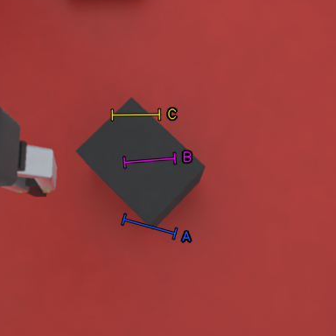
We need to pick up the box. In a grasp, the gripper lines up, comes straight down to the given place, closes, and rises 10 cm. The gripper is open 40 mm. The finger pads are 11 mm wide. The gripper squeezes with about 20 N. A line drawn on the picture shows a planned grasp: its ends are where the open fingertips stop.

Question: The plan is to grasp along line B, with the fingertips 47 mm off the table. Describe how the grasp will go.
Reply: A finger hits the box on the way in.
